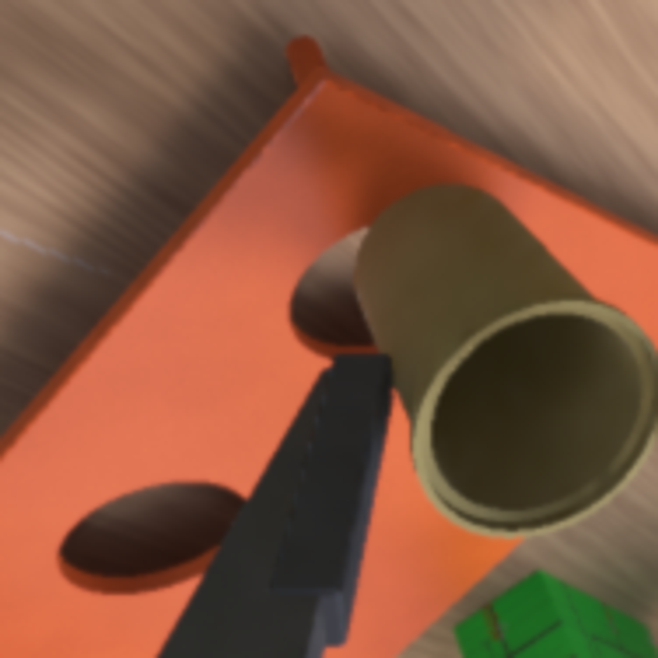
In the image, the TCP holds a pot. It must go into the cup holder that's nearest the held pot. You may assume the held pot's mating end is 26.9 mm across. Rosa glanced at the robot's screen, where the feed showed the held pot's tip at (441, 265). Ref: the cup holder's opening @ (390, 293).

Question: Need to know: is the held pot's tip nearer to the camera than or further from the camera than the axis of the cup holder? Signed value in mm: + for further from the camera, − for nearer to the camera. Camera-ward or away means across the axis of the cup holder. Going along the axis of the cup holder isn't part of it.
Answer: -8

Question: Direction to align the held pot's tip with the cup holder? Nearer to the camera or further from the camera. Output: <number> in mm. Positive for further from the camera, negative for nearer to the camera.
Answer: +8

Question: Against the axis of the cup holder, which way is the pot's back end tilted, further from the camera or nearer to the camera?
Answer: Nearer
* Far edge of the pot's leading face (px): (470, 333)
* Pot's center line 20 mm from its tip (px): (481, 326)
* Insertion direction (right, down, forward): [-0.38, -0.63, 0.68]
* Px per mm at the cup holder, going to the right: 6.4
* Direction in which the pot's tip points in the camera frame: [-0.37, -0.34, 0.86]
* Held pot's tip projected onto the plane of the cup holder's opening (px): (431, 242)
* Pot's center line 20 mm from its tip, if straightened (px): (484, 364)
